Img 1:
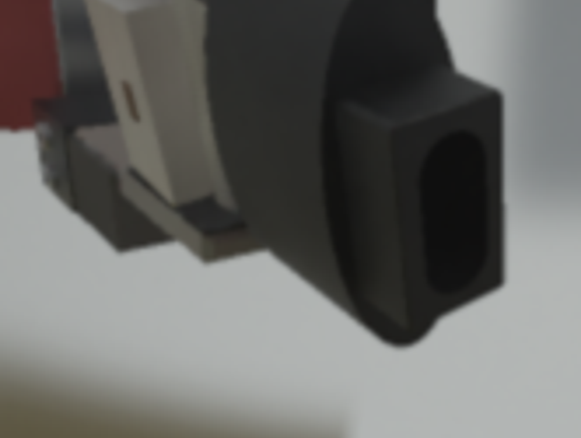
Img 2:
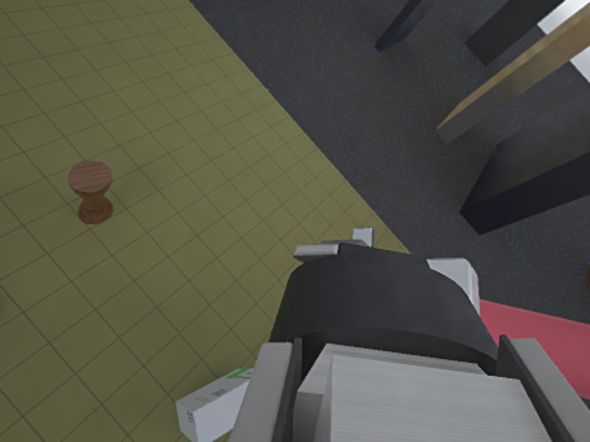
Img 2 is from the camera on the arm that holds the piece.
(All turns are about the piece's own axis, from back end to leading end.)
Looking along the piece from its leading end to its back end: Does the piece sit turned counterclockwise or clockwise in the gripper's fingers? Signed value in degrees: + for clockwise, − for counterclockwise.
-10
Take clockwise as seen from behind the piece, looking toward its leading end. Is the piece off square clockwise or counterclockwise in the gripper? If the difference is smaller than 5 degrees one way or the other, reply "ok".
clockwise
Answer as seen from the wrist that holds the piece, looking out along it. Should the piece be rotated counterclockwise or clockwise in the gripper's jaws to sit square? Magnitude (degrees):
counterclockwise, 10 degrees
